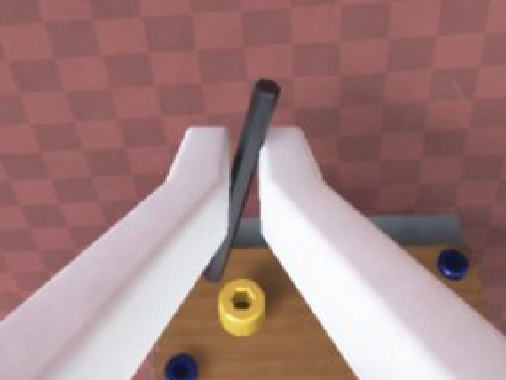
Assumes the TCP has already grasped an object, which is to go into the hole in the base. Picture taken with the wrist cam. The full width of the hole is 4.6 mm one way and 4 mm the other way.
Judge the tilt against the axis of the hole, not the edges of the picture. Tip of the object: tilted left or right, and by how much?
Left by 11°
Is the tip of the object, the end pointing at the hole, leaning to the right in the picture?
No
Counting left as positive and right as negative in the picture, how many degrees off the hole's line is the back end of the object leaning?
-11°
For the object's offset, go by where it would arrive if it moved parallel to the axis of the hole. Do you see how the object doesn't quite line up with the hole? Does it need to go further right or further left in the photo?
It needs to go further right.
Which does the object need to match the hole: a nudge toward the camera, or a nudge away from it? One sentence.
It needs a nudge away from the camera.
